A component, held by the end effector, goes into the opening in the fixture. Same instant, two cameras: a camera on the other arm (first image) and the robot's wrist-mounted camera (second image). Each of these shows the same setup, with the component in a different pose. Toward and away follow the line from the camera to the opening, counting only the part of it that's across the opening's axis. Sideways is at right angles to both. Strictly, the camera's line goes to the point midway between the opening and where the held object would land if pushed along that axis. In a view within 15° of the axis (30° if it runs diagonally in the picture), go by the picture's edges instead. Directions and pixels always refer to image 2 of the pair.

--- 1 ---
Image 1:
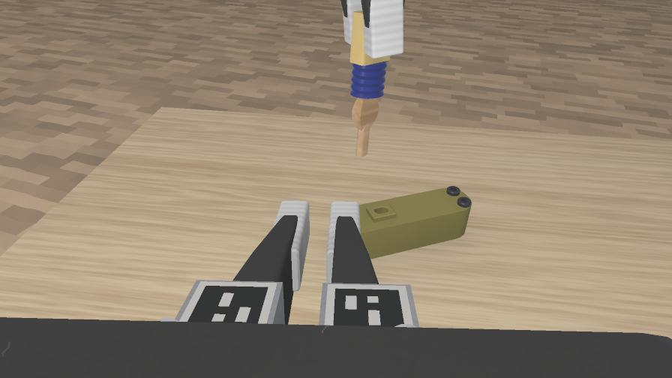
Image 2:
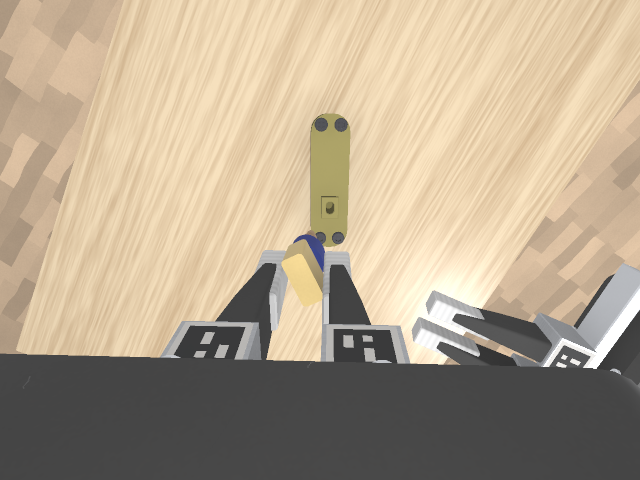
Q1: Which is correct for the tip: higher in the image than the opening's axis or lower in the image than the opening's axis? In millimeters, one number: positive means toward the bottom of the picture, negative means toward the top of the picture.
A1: 7
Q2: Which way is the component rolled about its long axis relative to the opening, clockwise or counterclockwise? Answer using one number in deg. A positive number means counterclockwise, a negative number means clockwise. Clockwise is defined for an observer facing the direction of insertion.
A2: 26
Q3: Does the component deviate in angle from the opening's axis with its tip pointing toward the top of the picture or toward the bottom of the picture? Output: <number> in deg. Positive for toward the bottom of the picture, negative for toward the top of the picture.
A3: 4

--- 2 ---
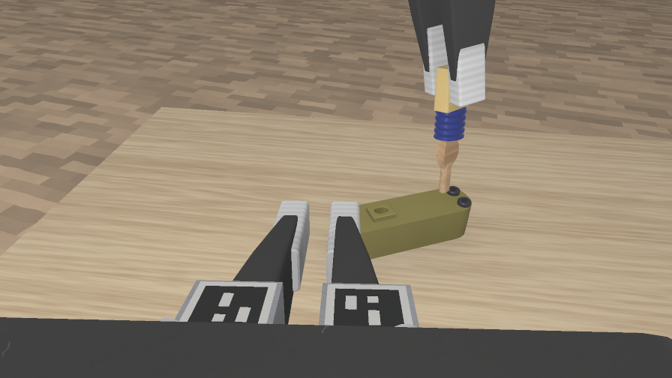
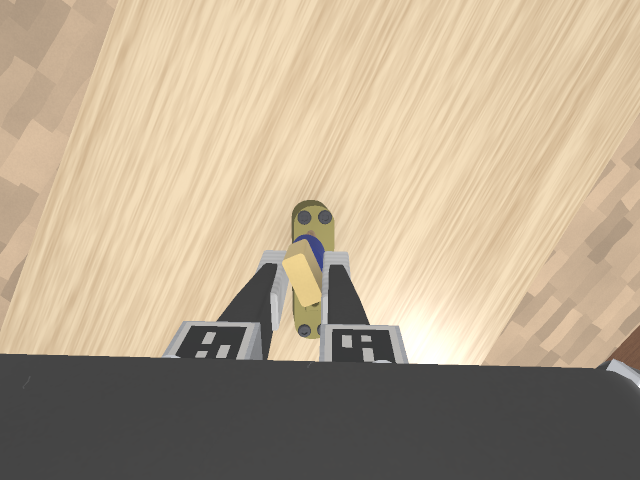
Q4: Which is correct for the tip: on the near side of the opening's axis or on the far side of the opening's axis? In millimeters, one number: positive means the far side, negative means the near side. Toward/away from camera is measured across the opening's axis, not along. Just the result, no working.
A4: -33
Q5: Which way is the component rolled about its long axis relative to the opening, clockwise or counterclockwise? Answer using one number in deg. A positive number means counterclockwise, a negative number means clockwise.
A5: 24
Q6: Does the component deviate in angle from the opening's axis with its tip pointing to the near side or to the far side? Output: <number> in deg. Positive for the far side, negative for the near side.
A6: 3

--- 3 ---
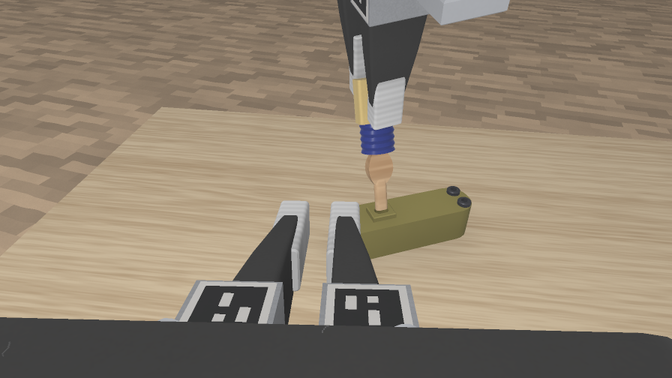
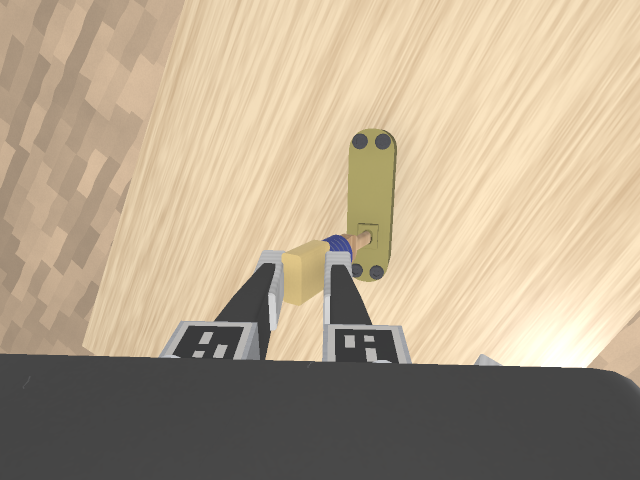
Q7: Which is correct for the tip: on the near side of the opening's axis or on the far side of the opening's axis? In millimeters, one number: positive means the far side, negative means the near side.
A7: 0
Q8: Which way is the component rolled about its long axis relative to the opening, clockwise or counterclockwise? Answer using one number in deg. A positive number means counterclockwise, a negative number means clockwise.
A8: 0
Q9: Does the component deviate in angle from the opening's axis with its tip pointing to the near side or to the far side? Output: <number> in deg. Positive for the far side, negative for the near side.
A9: -8

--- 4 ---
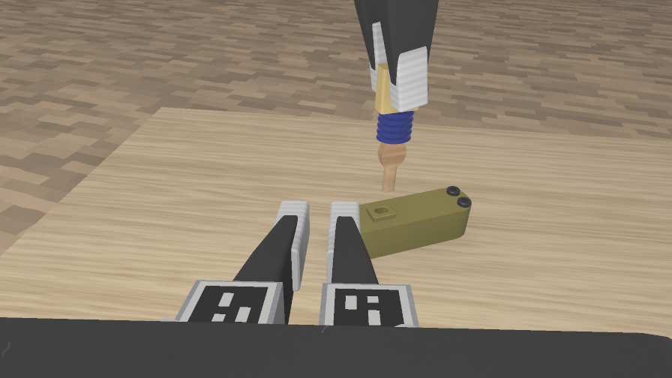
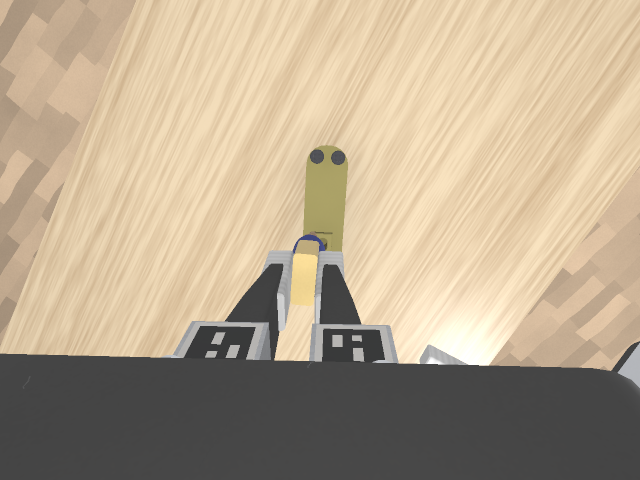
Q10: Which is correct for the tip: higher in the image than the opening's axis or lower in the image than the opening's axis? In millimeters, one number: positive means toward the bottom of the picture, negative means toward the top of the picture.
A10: -5
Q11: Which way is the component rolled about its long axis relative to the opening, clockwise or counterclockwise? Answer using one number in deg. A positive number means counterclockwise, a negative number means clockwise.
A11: -2
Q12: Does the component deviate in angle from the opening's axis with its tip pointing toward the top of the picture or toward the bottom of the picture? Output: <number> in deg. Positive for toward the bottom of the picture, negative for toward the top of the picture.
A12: 0
